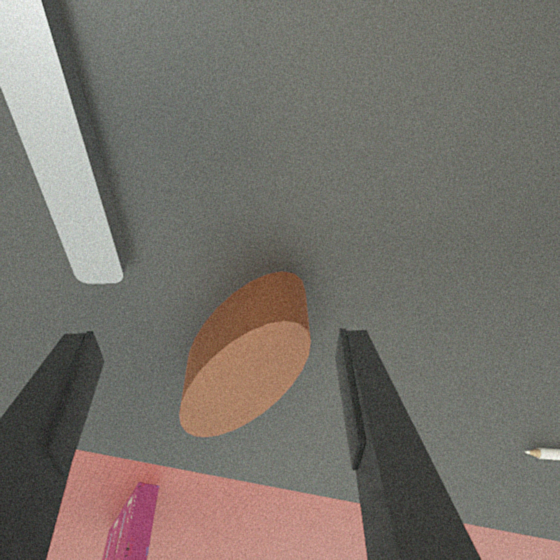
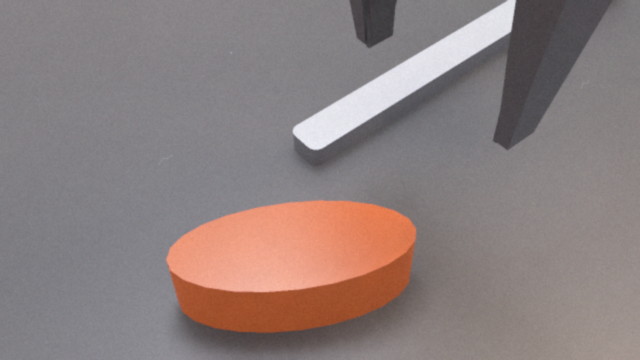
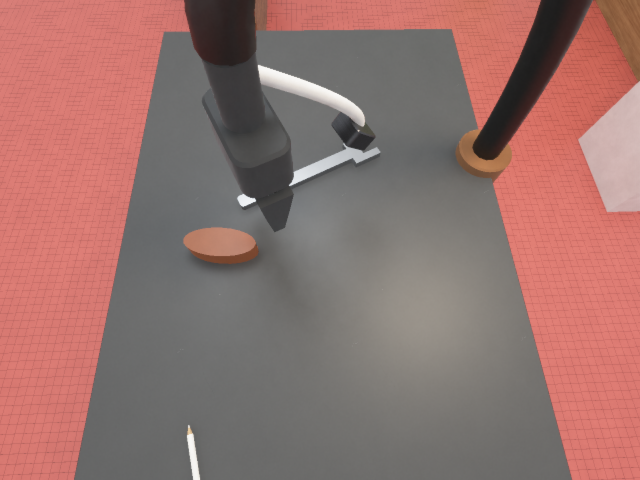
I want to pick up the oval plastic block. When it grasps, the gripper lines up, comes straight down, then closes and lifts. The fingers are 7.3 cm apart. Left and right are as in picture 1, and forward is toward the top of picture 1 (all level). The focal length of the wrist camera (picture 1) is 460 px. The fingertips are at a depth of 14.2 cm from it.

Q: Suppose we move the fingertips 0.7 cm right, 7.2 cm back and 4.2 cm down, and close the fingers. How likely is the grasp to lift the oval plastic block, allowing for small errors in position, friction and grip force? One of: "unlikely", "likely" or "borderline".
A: borderline

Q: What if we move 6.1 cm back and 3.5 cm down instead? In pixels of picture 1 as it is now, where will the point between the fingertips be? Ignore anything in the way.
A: (236, 373)

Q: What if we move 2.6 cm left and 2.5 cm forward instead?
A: (115, 285)
